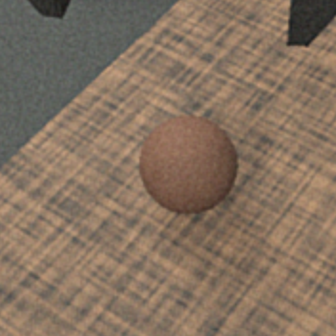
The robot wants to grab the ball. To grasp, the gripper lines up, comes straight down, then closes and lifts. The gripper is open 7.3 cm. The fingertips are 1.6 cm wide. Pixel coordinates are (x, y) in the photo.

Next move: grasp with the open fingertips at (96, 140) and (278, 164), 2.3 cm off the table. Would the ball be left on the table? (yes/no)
no
